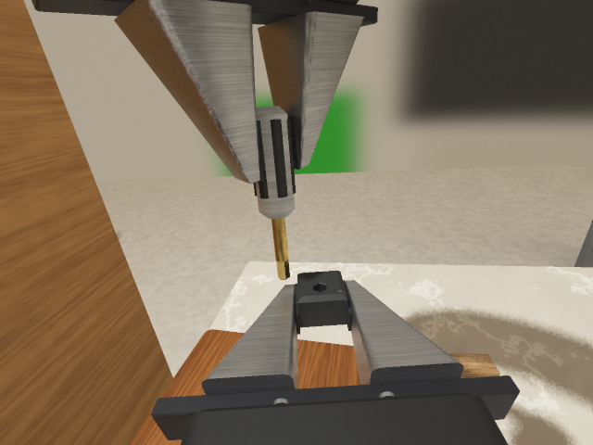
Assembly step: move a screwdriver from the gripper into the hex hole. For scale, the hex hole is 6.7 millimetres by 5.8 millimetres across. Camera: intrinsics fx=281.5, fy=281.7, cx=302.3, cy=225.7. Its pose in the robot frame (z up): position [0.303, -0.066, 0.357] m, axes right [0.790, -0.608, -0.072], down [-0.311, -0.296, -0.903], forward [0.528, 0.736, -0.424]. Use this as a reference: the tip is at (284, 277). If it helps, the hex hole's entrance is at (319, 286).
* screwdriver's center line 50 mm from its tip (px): (273, 175)
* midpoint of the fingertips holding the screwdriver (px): (273, 172)
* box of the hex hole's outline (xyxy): [313, 282, 326, 291]
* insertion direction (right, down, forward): [0.07, 0.91, 0.40]
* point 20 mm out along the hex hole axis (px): (317, 249)
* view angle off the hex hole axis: 54°
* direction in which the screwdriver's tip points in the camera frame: [0.07, 0.94, 0.32]
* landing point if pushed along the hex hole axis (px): (284, 279)
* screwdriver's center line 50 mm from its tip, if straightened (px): (272, 177)
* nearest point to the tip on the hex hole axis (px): (319, 284)
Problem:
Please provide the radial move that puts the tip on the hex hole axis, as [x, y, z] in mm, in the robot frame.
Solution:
[9.0, -16.3, 0.1]
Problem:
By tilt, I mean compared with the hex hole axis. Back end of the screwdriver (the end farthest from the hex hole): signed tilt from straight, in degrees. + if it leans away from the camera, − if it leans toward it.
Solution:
5°
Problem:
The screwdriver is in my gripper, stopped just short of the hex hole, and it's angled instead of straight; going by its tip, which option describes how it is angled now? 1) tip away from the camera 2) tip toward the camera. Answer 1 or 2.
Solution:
2
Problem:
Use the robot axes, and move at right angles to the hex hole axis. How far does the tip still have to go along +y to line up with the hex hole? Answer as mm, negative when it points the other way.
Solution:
-16.3
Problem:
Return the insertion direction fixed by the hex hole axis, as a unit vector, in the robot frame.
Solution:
[-0.02, -0.02, -1.00]
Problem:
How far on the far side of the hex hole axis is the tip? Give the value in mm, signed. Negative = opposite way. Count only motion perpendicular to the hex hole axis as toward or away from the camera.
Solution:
8.4
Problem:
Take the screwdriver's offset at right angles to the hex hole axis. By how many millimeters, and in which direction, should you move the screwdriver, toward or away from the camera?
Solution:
8.4 mm toward the camera
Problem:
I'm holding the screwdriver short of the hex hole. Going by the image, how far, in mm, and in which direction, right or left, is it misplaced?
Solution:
16.7 mm, left
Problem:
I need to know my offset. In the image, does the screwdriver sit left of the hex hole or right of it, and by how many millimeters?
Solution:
Left of it, 16.7 mm
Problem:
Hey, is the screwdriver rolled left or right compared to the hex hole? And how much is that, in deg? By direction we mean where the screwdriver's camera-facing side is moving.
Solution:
Hard to tell from this view: somewhere between 4° left and 26° right. I'd look again from closer, or from another side.
